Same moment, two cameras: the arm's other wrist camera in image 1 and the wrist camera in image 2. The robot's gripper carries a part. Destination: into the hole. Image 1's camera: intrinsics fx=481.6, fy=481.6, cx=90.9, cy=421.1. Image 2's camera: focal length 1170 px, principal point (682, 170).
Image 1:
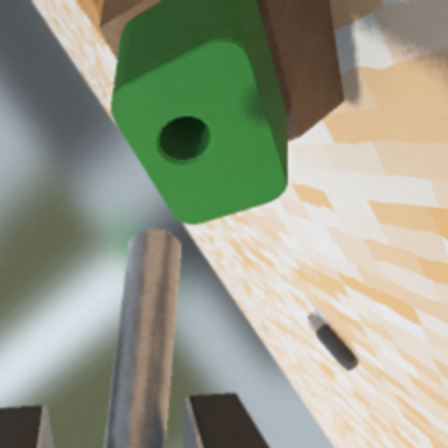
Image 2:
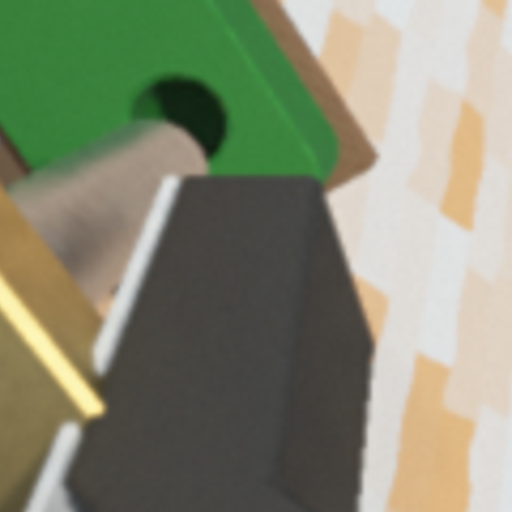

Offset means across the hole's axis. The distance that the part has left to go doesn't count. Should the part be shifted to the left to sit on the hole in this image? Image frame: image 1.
No
